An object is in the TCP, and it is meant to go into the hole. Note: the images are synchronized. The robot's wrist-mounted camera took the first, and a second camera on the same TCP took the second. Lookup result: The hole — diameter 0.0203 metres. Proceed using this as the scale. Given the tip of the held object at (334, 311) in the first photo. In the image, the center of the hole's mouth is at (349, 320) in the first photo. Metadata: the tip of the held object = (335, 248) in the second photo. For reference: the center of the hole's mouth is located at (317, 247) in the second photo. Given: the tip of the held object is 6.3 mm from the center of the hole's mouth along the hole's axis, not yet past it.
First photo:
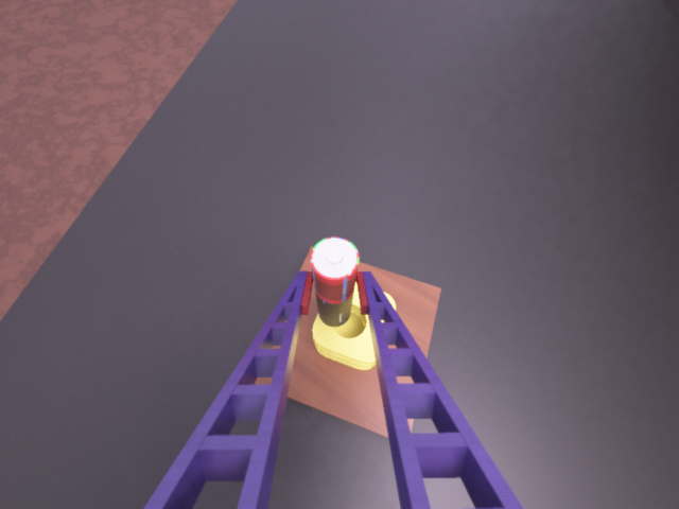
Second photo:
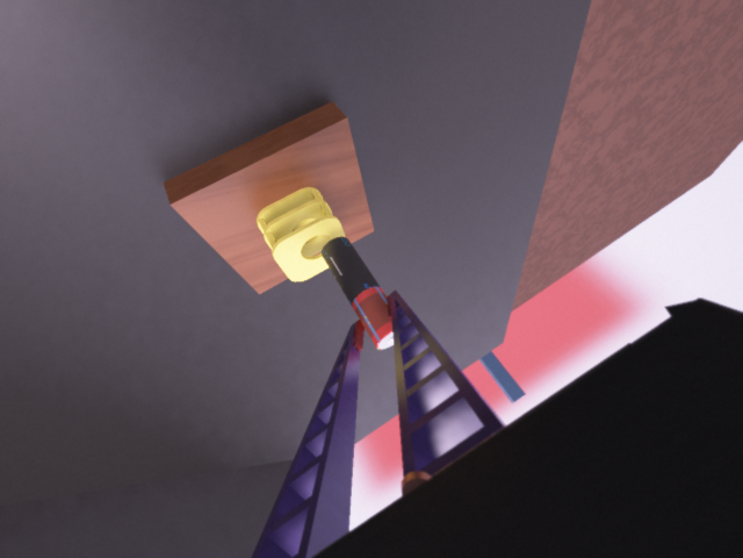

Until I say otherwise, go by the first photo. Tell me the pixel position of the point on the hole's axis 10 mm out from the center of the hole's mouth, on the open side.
(350, 315)

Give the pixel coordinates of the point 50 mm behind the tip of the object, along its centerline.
(334, 273)

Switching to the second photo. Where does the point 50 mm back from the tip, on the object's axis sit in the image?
(377, 314)

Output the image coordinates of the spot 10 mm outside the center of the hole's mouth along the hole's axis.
(324, 259)

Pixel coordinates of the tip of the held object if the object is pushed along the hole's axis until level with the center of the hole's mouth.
(330, 240)

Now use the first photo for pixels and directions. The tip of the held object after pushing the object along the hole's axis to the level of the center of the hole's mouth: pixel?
(334, 314)
